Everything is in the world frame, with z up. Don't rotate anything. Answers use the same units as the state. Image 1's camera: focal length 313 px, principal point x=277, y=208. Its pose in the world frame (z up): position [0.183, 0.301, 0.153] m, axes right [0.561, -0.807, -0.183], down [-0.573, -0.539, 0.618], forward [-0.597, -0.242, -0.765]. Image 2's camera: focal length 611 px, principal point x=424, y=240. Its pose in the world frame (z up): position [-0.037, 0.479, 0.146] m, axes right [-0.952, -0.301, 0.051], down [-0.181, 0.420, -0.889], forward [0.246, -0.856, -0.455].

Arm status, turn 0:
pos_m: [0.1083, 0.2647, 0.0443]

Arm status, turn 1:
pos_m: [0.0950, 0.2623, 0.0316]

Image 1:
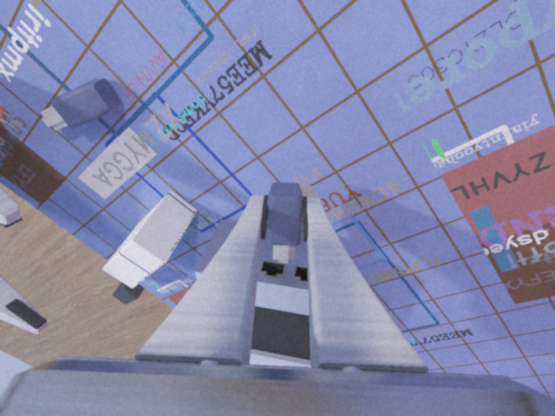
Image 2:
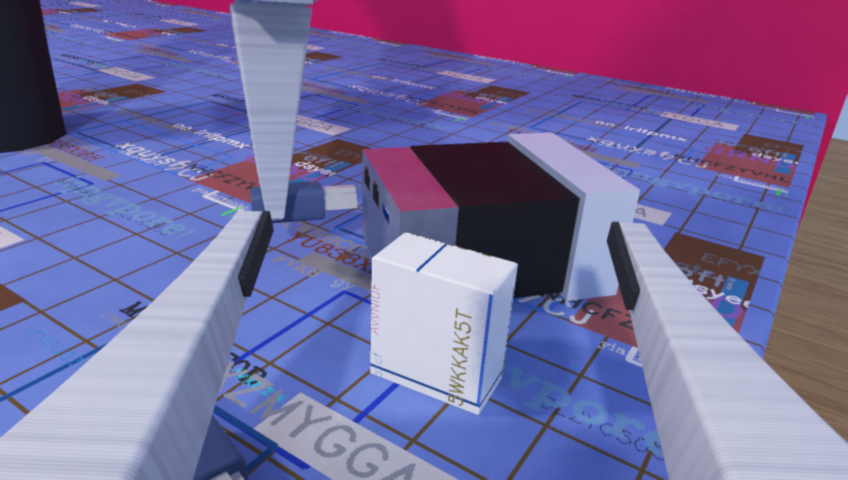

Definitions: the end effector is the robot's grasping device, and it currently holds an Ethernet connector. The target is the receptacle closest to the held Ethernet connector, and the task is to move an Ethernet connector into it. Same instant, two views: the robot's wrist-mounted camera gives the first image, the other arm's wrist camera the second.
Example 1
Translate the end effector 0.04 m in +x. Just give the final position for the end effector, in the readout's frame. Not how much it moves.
[0.1350, 0.2623, 0.0316]
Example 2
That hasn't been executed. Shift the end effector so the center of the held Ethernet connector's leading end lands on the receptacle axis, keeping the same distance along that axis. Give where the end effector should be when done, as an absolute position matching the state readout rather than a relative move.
[0.0919, 0.2669, 0.0343]
